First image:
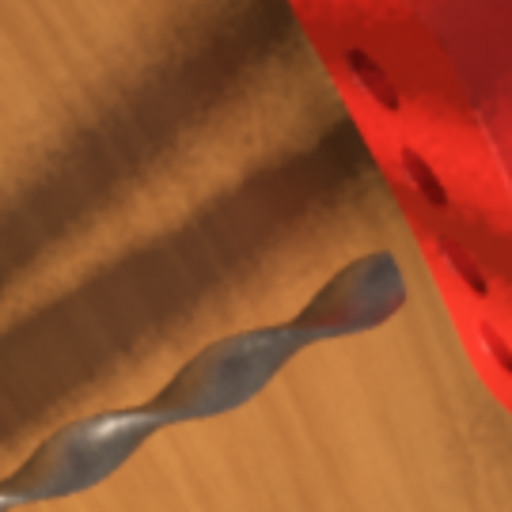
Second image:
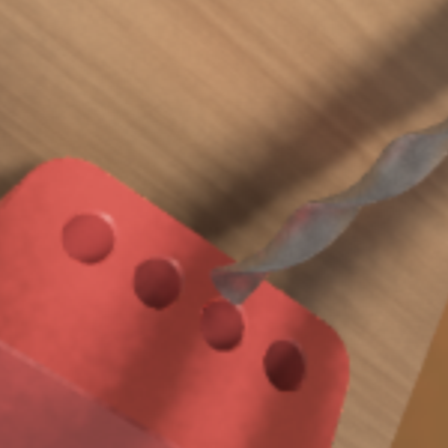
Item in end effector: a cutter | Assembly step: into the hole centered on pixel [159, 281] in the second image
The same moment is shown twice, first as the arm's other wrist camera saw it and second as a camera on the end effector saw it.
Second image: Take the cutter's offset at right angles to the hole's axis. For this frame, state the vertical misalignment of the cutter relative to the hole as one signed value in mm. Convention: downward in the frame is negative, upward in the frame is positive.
-5.8 mm
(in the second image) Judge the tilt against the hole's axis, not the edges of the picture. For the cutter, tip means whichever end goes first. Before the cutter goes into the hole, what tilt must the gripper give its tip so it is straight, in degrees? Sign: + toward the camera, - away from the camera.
-6.5°
